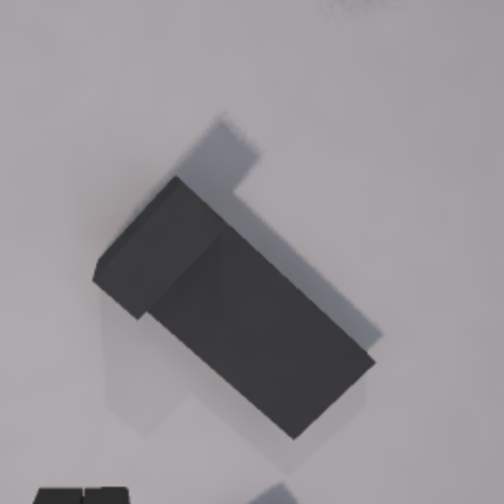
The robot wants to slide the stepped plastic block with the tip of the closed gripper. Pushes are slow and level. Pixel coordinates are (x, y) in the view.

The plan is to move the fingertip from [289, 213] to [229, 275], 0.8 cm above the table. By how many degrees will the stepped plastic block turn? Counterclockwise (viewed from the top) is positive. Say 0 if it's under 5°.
0
